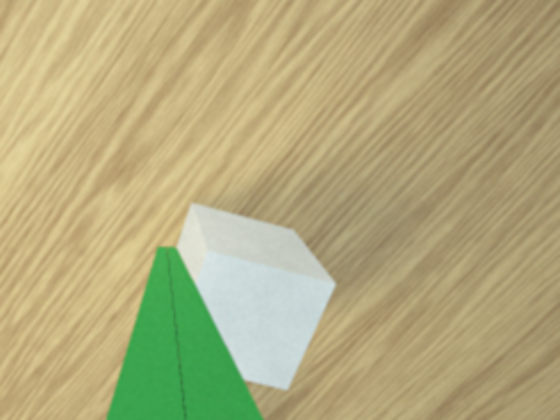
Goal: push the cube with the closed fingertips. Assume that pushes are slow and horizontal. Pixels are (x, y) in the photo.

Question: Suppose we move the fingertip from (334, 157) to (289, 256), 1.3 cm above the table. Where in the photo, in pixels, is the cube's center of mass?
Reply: (236, 289)

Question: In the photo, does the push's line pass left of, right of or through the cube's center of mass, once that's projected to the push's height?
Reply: Right of it

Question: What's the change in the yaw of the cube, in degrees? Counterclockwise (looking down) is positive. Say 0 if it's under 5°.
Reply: -37
